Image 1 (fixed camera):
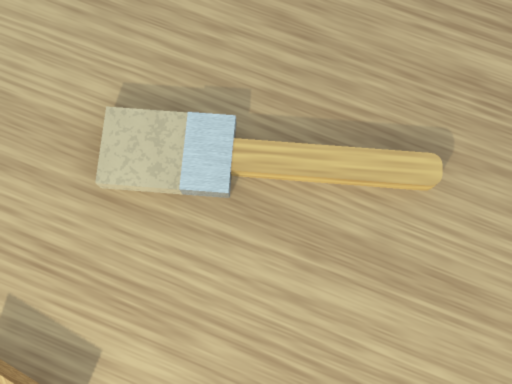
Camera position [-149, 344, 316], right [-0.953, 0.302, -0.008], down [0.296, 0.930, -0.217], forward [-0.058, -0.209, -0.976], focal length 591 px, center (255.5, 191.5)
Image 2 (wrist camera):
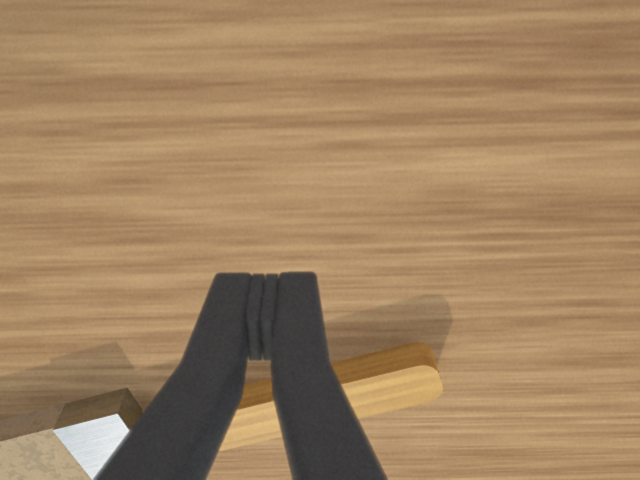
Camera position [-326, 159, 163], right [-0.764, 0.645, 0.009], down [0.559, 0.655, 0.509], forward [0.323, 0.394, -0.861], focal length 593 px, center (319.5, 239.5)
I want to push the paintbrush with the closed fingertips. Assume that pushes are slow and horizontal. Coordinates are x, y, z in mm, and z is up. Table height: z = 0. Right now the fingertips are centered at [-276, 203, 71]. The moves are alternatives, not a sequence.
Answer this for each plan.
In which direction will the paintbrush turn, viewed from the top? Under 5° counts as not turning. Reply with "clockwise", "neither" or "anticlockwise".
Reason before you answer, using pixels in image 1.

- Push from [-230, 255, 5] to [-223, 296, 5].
Center of mass: [237, 157]
Path: [351, 119] to [366, 193]
Looking along the push, its line passes 65 mm left of the center of mass.
Pushing on the left turns it clockwise.
Answer: clockwise

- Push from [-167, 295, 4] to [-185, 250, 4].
Center of mass: [237, 157]
Path: [264, 222] to [271, 136]
Looking along the push, its line passes 18 mm right of the center of mass.
Pushing on the right turns it counterclockwise.
Answer: anticlockwise

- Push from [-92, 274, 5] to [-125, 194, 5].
Center of mass: [237, 157]
Path: [119, 227] to [139, 76]
Looking along the push, its line passes 60 mm left of the center of mass.
Pushing on the left turns it clockwise.
Answer: clockwise
